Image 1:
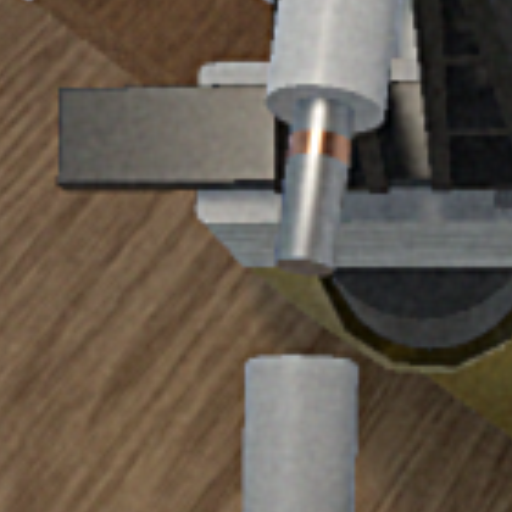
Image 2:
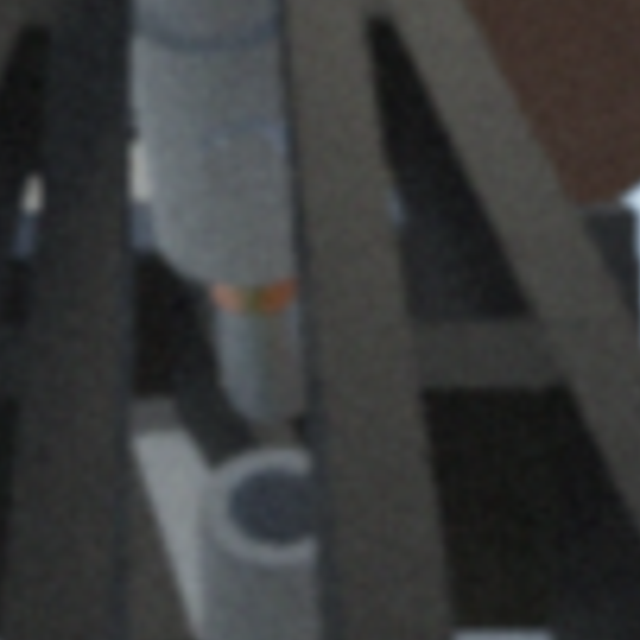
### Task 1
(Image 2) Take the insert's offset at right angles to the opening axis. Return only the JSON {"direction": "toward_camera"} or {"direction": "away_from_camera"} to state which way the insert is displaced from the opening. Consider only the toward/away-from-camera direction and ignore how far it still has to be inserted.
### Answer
{"direction": "away_from_camera"}

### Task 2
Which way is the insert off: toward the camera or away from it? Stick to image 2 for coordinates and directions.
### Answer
Away from the camera, 2.0 mm.

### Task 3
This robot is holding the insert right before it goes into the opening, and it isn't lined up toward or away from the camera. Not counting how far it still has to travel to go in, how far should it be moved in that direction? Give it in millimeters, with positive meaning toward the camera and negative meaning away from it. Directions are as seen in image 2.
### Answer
+2.0 mm

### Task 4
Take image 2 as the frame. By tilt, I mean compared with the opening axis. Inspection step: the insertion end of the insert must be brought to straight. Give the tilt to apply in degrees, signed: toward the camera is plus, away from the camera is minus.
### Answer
6°

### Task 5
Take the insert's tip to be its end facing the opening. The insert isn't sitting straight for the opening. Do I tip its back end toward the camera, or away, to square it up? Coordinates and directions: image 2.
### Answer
Away

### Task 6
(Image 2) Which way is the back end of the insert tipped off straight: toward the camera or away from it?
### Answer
The back end is tipped toward the camera.

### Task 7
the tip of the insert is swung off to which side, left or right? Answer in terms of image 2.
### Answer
right

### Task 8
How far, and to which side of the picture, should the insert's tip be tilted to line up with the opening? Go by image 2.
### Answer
5° to the left

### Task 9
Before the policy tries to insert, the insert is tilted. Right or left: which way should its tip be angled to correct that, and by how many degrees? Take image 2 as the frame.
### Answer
Left, 5 degrees
